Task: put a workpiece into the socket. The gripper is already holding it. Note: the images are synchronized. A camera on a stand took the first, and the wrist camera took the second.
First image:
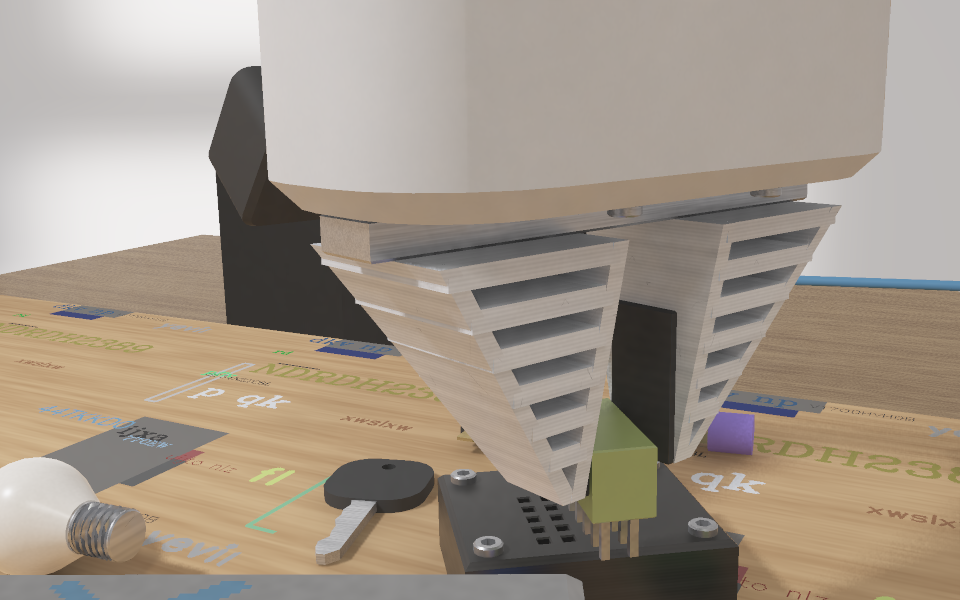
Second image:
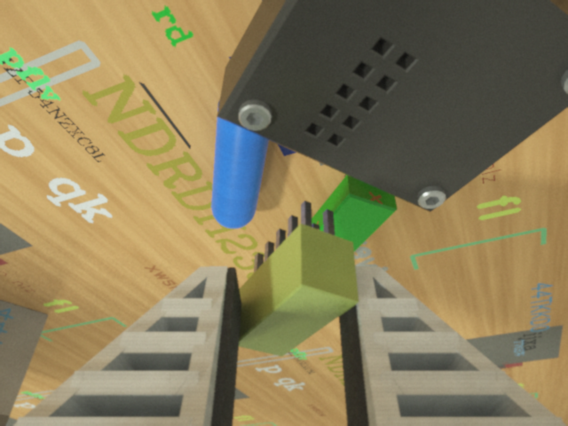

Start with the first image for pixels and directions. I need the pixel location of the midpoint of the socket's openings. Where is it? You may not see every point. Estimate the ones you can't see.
(545, 518)
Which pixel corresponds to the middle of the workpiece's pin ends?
(601, 530)
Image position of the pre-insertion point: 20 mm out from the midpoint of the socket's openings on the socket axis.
(545, 428)
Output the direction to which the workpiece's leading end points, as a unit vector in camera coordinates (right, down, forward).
[0.02, 0.98, 0.22]
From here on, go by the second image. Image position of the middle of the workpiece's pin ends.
(291, 234)
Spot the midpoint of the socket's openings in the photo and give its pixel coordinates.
(356, 98)
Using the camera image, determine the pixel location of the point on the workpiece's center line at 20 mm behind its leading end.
(290, 322)
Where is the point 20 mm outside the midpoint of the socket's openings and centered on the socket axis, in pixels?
(369, 178)
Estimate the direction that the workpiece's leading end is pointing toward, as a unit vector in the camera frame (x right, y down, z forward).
[0.01, -0.76, 0.65]
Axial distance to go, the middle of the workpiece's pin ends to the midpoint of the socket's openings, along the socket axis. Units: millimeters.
10 mm
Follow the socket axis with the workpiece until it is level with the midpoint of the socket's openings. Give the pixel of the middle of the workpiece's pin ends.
(291, 197)
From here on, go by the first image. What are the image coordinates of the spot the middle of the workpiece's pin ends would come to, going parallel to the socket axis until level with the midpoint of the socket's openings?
(600, 583)
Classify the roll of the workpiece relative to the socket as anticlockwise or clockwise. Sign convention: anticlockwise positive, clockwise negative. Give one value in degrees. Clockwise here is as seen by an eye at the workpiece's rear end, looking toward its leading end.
1
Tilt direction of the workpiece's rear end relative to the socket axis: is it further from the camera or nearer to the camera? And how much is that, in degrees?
0°
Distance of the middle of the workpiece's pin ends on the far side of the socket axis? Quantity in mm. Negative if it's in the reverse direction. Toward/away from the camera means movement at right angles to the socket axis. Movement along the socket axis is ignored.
-27
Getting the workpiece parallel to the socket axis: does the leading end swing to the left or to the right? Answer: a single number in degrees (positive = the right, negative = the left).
0
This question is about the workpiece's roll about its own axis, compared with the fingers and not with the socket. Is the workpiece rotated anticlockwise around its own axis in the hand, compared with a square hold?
no
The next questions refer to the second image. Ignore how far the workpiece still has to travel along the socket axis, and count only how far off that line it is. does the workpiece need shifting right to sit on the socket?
yes
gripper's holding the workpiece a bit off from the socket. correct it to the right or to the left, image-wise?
to the right
